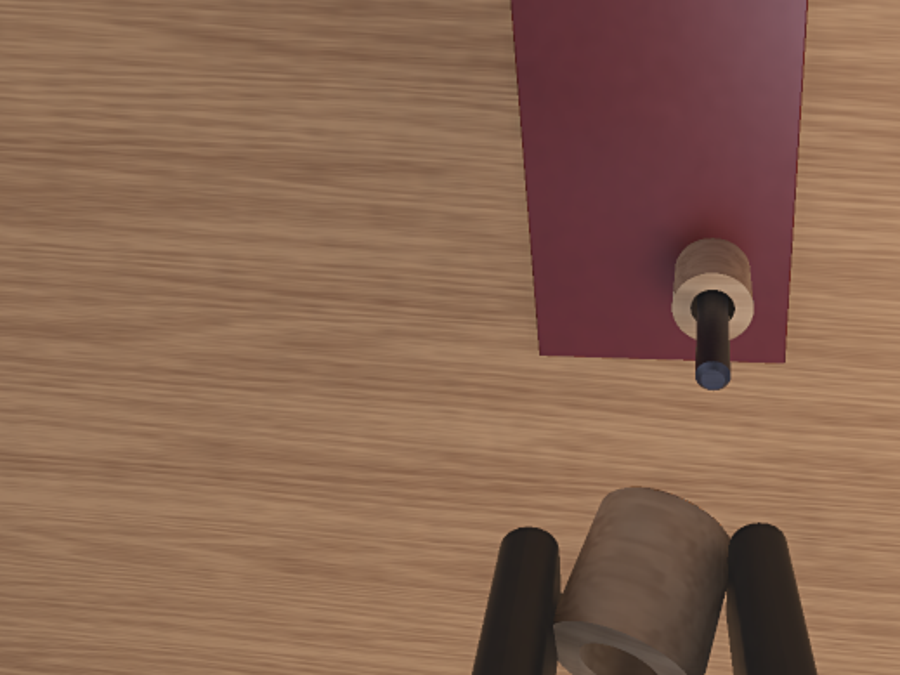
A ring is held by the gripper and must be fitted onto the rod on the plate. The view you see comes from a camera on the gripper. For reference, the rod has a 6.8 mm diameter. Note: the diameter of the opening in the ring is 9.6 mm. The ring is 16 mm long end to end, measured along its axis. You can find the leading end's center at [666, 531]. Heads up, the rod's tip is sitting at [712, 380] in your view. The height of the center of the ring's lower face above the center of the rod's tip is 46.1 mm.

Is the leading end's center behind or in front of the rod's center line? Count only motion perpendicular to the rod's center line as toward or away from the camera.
In front
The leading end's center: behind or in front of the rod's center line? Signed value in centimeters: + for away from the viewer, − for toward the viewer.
-1.3
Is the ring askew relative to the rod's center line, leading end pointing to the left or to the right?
Right
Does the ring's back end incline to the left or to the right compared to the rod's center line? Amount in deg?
Left, 15°
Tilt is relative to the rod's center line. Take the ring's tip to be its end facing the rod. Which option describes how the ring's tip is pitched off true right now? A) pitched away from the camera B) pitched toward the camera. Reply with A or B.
B
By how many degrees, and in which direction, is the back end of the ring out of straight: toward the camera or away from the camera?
12°, away from the camera
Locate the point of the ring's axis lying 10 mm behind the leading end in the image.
[638, 612]
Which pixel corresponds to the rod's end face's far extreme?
[712, 389]
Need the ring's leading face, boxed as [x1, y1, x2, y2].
[600, 485, 735, 574]
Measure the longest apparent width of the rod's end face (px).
24 px
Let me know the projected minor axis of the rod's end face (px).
19 px
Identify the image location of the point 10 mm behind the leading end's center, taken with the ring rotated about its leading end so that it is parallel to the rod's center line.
[661, 605]
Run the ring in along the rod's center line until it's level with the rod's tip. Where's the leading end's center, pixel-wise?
[680, 318]
